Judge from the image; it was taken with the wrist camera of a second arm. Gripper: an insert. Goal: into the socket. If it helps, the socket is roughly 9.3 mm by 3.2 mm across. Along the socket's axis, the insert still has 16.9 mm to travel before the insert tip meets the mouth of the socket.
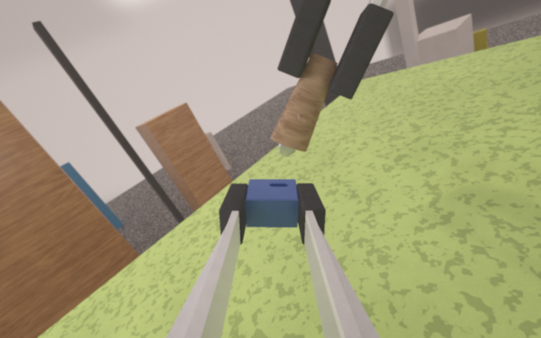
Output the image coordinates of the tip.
[284, 155]
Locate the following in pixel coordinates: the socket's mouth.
[279, 184]
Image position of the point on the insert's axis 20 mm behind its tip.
[301, 114]
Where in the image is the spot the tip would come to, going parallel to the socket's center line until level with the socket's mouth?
[283, 187]
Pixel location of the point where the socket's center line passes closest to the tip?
[279, 153]
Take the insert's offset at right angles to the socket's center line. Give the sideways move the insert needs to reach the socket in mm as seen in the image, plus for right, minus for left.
-2.2 mm
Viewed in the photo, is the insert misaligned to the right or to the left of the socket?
Right
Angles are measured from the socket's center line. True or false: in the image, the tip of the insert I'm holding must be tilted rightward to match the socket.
True
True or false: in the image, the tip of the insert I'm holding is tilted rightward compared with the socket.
False
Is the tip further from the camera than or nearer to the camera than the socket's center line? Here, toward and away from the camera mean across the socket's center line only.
nearer
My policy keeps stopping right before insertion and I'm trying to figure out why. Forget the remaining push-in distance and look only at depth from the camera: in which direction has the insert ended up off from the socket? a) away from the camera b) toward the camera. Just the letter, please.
b
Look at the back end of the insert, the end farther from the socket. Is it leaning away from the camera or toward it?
Away
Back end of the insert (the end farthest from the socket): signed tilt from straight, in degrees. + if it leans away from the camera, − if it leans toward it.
3°
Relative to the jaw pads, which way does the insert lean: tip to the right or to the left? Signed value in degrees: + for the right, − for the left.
0
